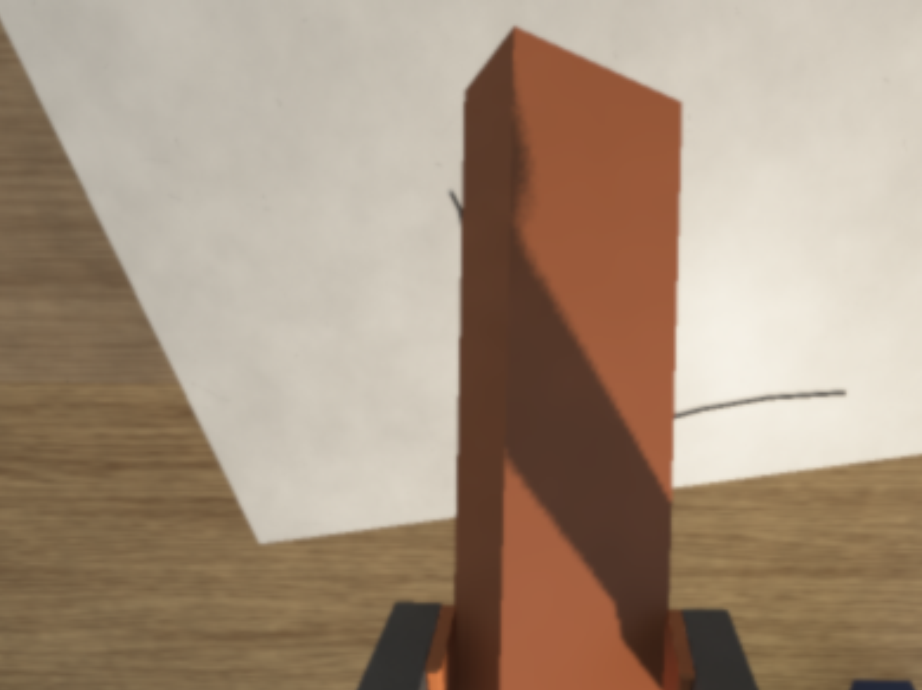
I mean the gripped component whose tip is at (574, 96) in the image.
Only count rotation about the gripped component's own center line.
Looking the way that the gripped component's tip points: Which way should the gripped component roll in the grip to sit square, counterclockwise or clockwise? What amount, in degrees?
counterclockwise, 31.4 degrees
